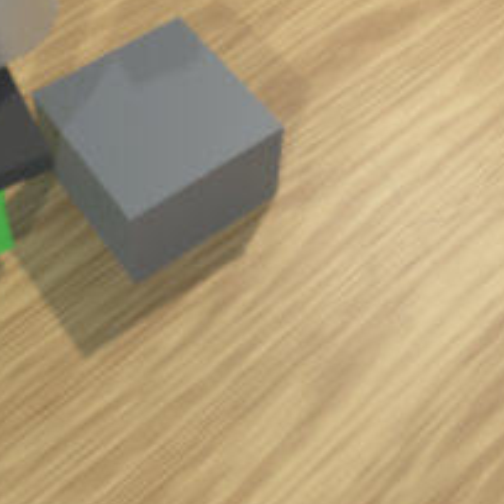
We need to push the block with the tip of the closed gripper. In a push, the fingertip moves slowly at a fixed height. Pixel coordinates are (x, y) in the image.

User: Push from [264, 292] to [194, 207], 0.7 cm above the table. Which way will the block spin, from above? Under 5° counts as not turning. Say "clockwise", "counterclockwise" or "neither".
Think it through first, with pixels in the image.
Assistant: In the image, it goes mostly up.
The center of mass is at [158, 145]. Projected to the push's height, it's at [159, 165].
The push's line passes through the center of mass.
Pushing up, through the center of mass, slides it with almost no turn.
Answer: neither
